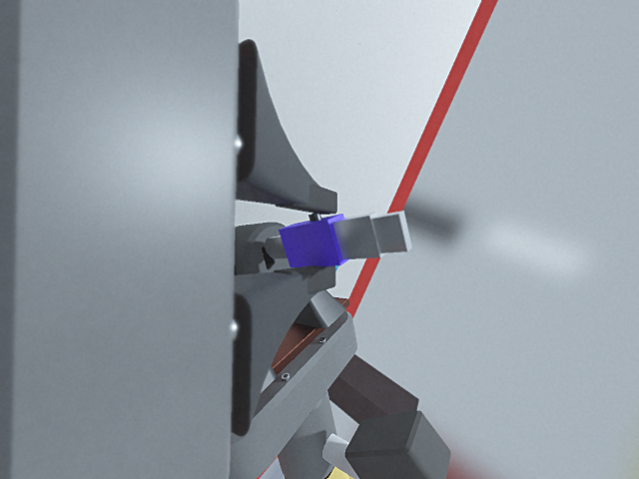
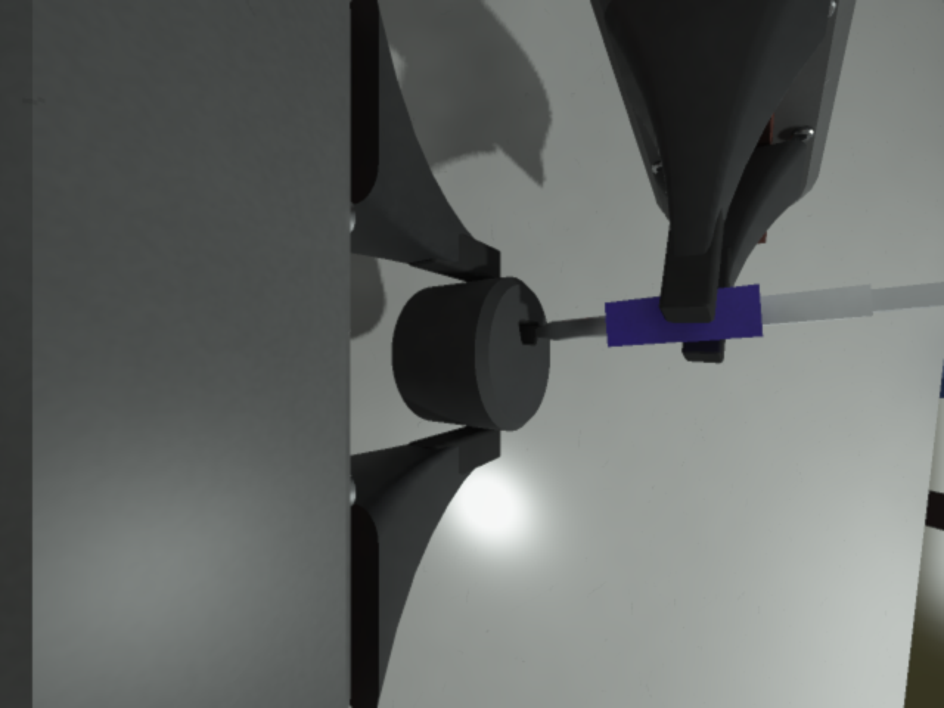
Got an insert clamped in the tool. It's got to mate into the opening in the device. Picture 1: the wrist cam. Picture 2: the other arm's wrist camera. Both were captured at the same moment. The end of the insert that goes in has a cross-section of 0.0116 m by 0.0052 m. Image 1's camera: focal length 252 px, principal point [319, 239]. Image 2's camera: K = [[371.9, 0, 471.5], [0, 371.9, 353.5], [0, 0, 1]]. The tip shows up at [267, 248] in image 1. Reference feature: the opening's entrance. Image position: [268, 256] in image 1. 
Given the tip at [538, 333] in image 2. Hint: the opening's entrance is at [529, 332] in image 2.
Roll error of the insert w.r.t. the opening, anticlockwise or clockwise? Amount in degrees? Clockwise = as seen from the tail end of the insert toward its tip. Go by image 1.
Anticlockwise, 2 degrees

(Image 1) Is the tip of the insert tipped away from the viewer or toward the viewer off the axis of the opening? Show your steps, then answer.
If it were straight, the insert would be seen about 41° from end-on
It's seen about 36° from end-on
Its tail end leans 41 - 36 = 5° toward the viewer, so its tip points away from the viewer
Answer: Away

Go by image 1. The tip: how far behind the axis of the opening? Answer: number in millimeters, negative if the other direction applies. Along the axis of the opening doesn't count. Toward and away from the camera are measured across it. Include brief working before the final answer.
Image 1: tip at [267, 248], opening at [268, 256]
Image 2: tip at [538, 333], opening at [529, 332]
Let g be the gap along the axis, d the offset away from image 1's camera, and s the offset downward in image 1
s ≈ -4.7 mm
In image 1 it looks -1.1 mm out along the axis: 0.66 g + 0.75 d + 0.02 s = -1.1
In image 2 it looks 2.5 mm out along the axis: 0.91 g - 0.15 d - 0.39 s = 2.5
Solving: g = 0.4 mm, d = -1.7 mm
Answer: -1.7

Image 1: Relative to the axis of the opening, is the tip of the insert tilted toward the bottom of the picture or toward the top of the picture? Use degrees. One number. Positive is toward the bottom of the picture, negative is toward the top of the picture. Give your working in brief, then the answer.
Tip at [267, 248]
50 mm back along its center line: [343, 238]
If it were straight, that would be at [349, 246]
The difference has a component of 7.0 px toward the top of the picture
At about 2.52 px/mm, that's 7.0 / 2.52 = 2.8 mm
Its tail end leans asin(2.8 / 50) = 3° that way, so its tip points toward the bottom of the picture
Answer: 3

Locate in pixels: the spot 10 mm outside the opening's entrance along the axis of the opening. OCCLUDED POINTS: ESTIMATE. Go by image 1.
[282, 257]

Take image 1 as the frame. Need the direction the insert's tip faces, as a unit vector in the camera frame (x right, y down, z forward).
[-0.74, 0.10, 0.67]

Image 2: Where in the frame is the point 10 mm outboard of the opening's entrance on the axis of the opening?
[564, 331]

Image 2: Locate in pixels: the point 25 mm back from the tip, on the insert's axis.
[633, 324]

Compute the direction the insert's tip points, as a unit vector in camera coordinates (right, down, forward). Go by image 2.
[-0.87, 0.06, 0.49]

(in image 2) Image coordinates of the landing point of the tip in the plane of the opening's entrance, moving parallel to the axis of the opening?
[536, 333]

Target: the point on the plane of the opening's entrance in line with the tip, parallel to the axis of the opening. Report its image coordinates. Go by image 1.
[266, 248]

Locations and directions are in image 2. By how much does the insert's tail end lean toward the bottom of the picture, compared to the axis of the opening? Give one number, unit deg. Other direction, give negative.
-3

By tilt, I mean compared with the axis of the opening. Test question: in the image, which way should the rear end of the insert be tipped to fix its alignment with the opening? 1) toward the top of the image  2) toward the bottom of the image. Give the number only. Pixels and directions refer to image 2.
2
